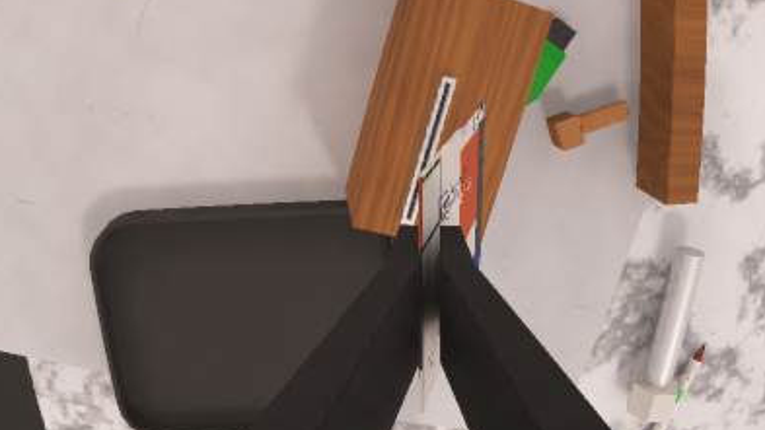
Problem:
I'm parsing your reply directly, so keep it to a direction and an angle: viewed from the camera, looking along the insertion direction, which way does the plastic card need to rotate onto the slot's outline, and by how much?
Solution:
clockwise 16°

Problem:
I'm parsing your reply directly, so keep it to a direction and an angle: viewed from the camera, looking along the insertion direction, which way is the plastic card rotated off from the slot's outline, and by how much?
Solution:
counterclockwise 16°

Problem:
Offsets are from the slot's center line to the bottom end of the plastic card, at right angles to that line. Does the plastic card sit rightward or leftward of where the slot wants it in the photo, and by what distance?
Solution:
Rightward, 9.3 mm

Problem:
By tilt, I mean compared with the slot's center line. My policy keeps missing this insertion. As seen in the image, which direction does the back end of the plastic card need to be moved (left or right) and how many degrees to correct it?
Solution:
Right, 22 degrees

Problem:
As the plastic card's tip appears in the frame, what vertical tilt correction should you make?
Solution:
Tip tilted down
